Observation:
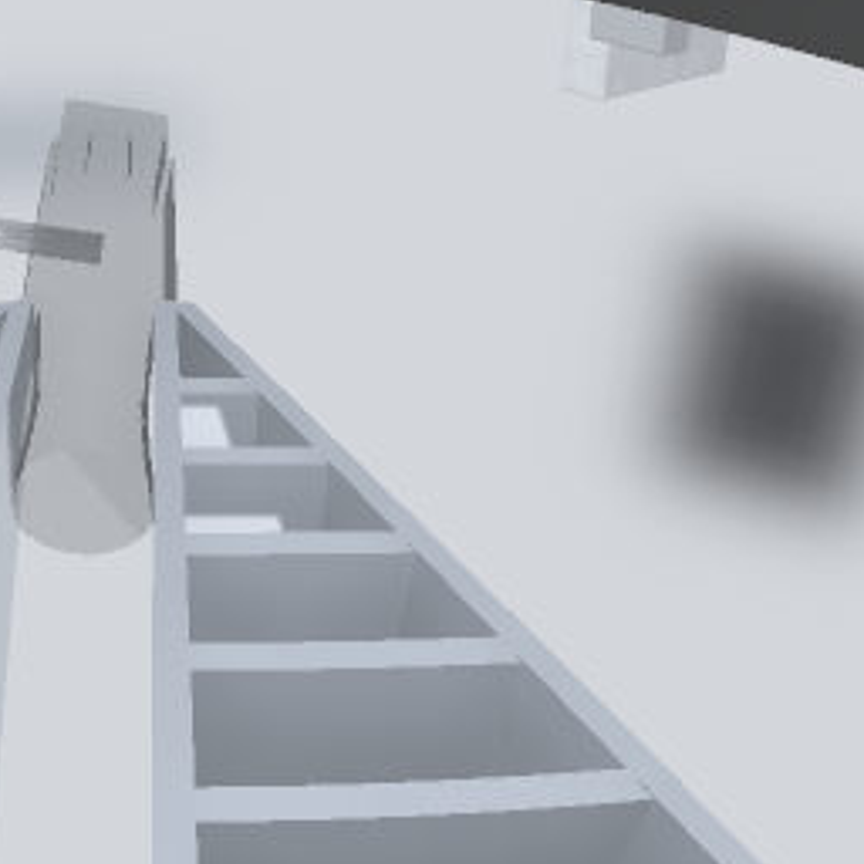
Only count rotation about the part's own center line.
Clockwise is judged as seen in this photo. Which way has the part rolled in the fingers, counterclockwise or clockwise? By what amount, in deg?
clockwise, 10 degrees

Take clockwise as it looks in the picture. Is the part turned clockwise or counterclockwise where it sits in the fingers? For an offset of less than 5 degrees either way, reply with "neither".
clockwise
